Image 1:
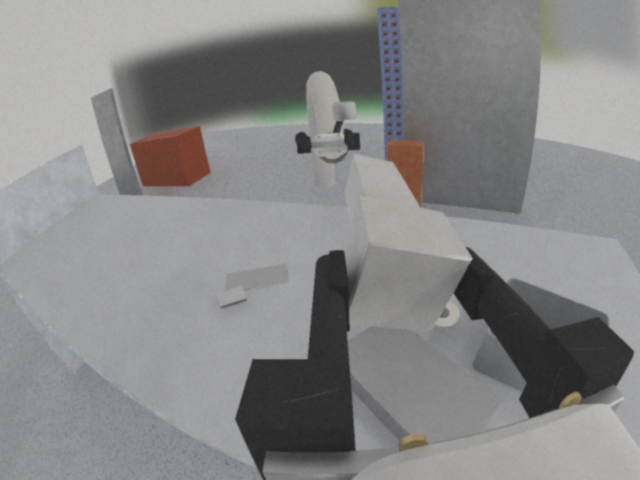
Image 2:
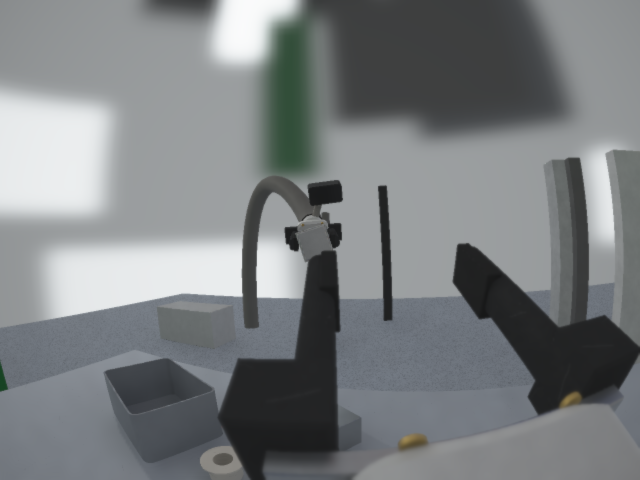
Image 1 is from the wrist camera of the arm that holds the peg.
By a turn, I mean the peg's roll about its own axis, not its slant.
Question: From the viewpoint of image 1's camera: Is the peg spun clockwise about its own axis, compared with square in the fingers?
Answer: Yes
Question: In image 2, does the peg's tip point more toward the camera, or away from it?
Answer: Toward
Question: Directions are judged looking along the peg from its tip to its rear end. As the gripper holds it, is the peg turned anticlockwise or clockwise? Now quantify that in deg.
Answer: 14° anticlockwise
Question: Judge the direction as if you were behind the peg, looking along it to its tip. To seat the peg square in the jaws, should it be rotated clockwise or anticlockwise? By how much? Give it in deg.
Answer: 14° anticlockwise
